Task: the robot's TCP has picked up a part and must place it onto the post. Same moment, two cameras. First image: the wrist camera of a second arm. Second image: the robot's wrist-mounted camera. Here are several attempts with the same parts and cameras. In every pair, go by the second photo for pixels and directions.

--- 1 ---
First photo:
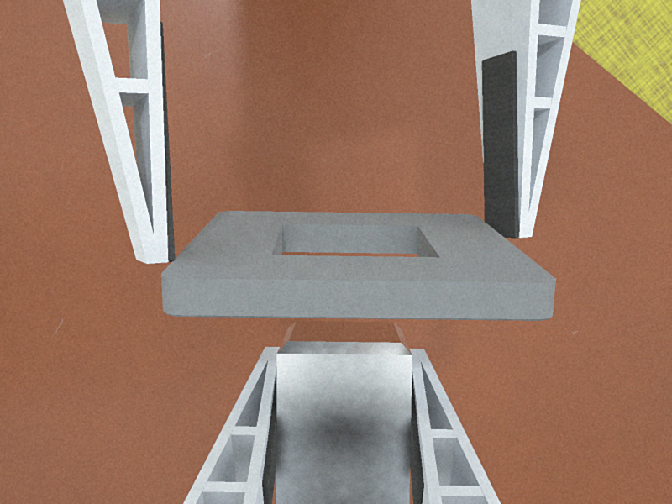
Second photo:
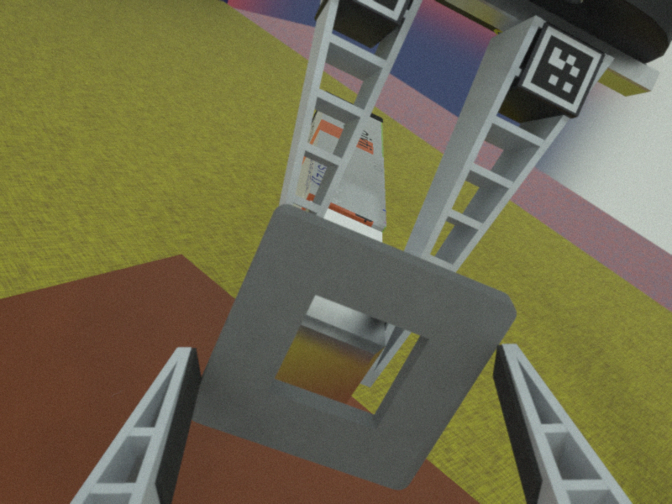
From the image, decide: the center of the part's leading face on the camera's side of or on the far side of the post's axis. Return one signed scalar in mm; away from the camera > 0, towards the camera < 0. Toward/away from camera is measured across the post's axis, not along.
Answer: -17.6
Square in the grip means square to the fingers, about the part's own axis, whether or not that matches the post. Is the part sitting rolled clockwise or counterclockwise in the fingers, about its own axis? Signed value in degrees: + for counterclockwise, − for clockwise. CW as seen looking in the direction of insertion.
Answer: -25
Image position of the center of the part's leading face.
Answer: [346, 351]
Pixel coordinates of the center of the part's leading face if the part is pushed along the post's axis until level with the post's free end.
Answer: [348, 310]
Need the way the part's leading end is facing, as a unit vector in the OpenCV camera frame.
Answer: [-0.01, -0.42, 0.91]

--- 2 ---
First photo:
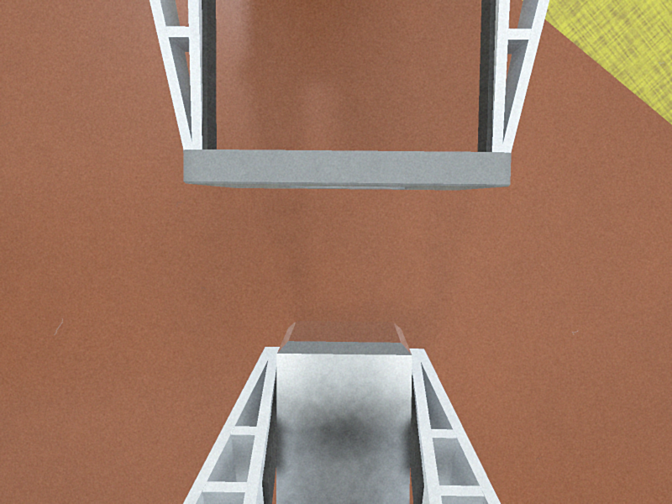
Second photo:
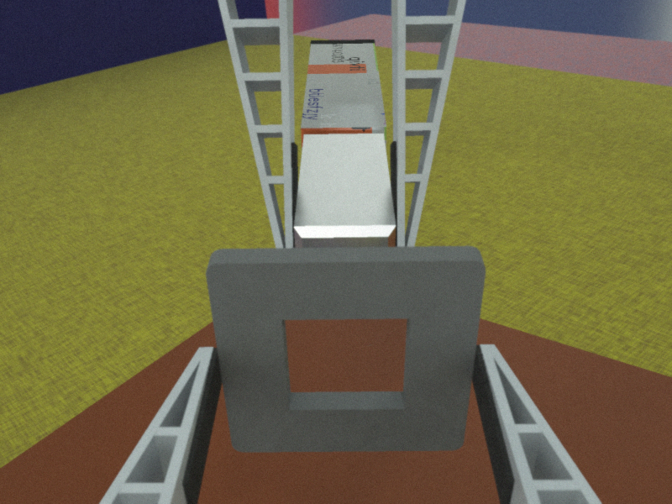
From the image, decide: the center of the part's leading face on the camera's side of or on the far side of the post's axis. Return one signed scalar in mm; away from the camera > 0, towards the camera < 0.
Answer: 0.0
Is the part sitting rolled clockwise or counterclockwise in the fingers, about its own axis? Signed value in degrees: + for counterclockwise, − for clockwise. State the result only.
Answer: 0
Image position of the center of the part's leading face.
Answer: [346, 349]
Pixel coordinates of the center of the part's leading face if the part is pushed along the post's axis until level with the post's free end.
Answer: [345, 272]
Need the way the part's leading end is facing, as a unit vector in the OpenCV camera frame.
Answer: [0.00, -0.55, 0.83]
